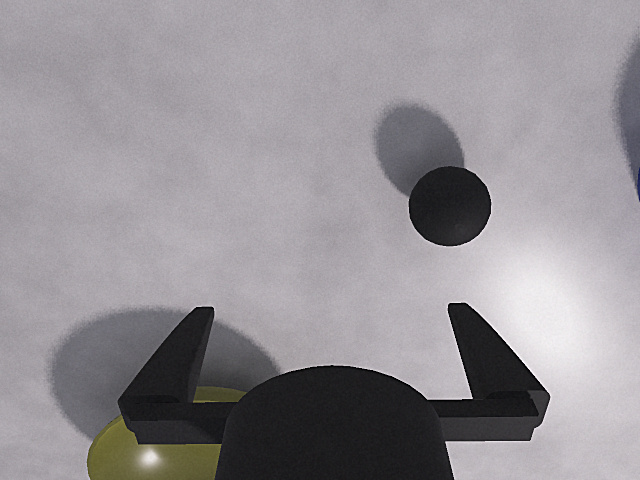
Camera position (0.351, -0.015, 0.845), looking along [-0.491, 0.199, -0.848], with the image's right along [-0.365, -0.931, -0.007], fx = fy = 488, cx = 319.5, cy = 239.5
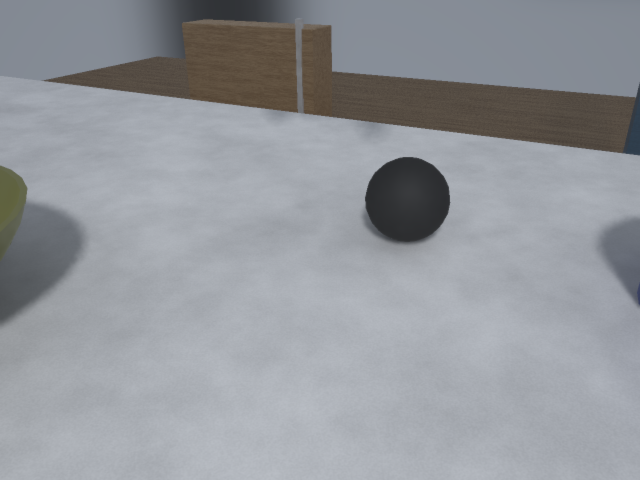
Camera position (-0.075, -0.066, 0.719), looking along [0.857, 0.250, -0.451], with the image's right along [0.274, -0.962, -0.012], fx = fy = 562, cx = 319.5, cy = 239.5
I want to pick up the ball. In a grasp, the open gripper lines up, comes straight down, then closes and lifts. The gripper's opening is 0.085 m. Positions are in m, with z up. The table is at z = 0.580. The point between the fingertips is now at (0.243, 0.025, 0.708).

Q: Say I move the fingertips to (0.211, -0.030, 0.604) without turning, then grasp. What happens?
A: It's held firmly, and lifts cleanly.
